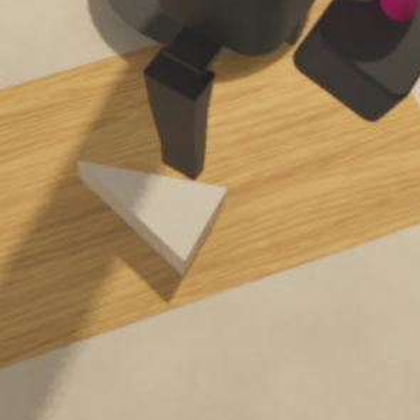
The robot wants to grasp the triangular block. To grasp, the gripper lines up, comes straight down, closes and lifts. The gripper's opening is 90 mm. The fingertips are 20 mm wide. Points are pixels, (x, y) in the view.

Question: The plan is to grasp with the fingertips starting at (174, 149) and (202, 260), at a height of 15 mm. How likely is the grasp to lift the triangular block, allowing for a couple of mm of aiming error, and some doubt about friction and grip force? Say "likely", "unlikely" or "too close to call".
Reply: too close to call
